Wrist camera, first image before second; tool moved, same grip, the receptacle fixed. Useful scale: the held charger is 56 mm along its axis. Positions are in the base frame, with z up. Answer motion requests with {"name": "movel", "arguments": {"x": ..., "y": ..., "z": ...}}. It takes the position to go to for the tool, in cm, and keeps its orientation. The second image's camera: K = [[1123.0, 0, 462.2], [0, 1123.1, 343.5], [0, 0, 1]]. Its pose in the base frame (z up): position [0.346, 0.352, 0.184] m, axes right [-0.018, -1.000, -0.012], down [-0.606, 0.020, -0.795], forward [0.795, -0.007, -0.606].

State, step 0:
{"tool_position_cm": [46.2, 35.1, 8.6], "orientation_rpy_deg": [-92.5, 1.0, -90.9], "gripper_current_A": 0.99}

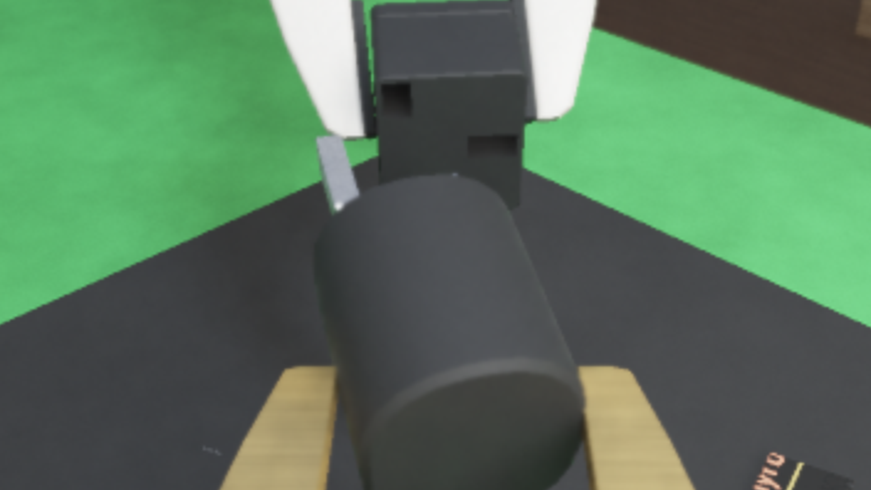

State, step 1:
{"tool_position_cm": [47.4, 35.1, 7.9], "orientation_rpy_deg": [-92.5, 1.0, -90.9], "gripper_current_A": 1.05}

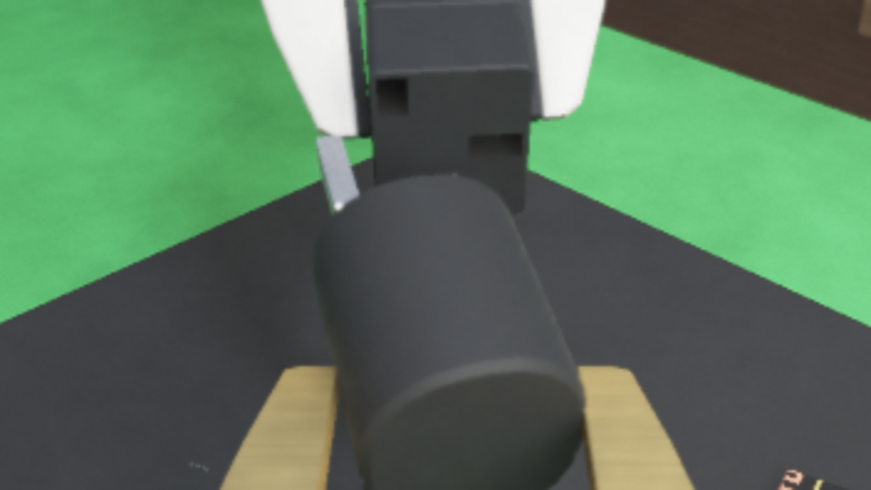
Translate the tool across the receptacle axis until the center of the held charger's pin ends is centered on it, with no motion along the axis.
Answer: {"name": "movel", "arguments": {"x": 47.4, "y": 34.0, "z": 8.4}}

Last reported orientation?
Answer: [-92.5, 1.0, -90.9]

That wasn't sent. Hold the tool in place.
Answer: {"name": "movel", "arguments": {"x": 47.4, "y": 35.1, "z": 7.9}}

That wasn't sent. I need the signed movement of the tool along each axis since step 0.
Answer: [1.2, 0.0, -0.7]
